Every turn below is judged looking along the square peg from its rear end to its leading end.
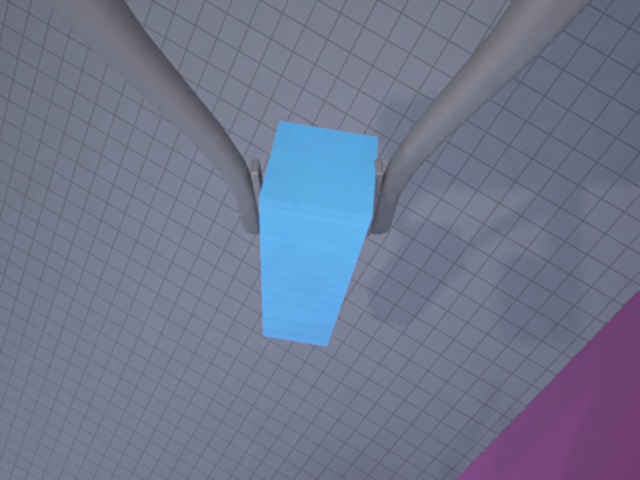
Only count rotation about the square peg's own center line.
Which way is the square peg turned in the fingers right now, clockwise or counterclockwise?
clockwise
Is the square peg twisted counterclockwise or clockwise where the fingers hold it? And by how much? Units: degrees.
clockwise, 8°
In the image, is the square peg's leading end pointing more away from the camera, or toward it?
away
